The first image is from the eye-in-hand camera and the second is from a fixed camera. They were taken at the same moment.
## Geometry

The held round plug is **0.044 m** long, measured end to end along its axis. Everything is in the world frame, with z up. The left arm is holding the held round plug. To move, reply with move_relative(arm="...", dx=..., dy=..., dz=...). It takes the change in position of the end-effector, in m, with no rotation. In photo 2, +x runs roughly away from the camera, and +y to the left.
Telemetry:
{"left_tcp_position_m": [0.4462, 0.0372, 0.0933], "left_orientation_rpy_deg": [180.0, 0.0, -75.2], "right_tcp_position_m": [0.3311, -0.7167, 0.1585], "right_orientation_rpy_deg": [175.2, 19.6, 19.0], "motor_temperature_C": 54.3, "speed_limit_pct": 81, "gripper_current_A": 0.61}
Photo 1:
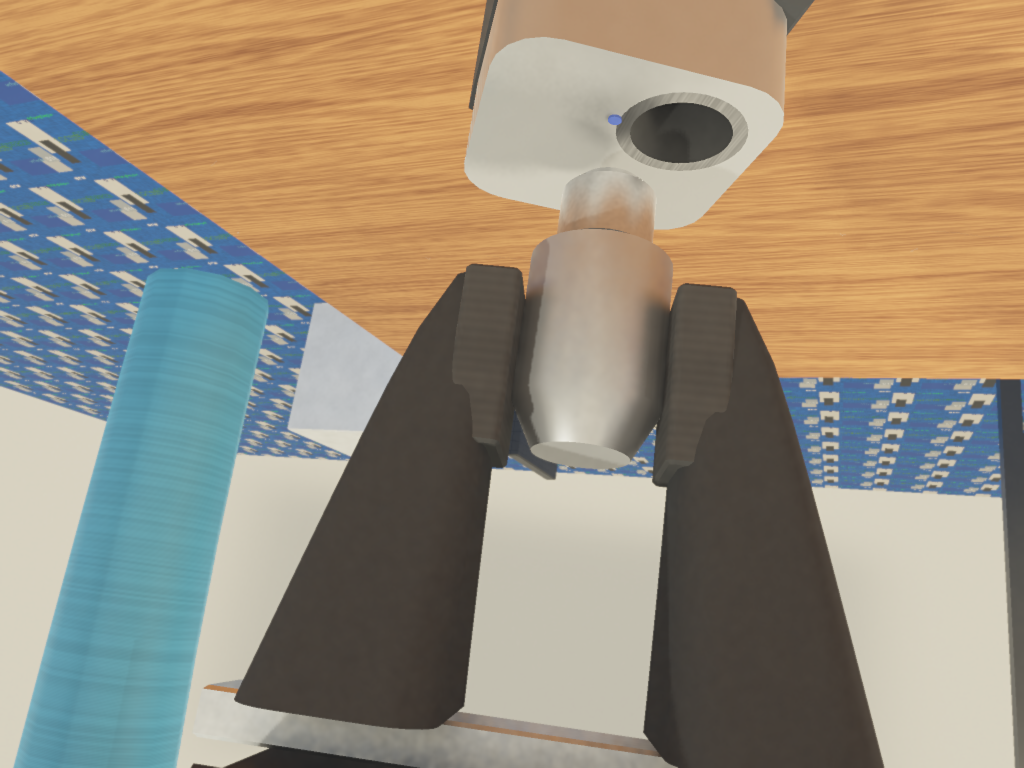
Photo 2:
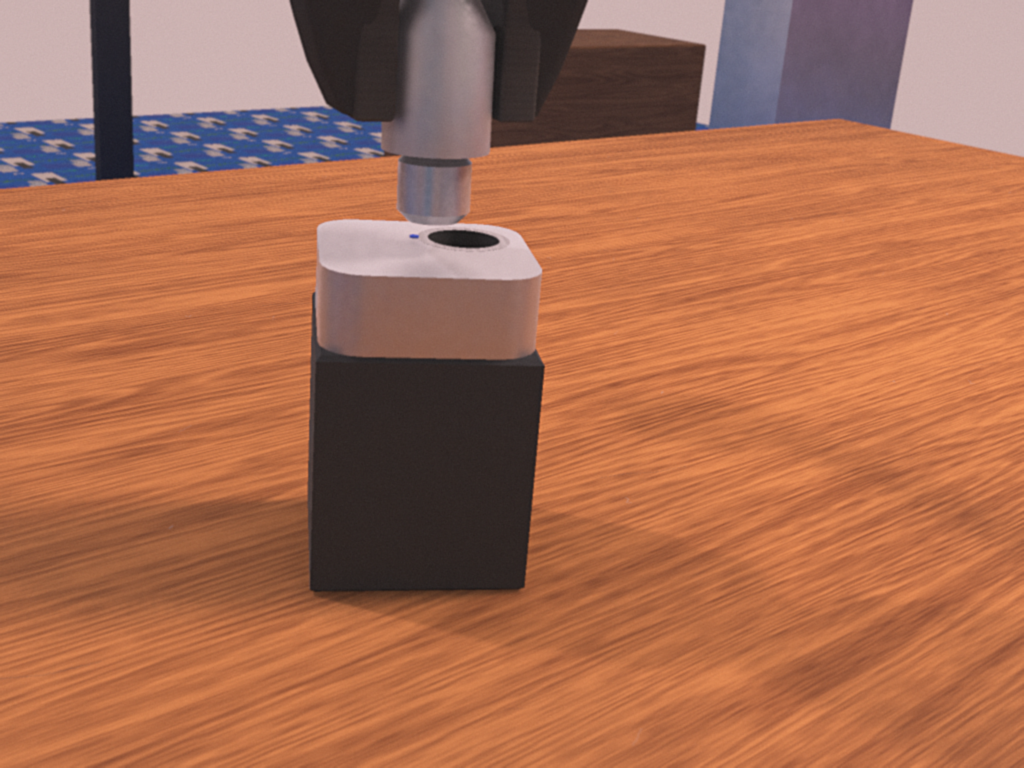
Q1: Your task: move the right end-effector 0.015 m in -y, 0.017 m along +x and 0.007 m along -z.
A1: move_relative(arm="right", dx=0.0170, dy=-0.0150, dz=-0.0070)
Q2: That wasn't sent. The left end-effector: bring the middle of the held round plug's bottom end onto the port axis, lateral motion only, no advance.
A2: move_relative(arm="left", dx=0.0087, dy=-0.0076, dz=0.0000)
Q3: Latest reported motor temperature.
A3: 54.3 C
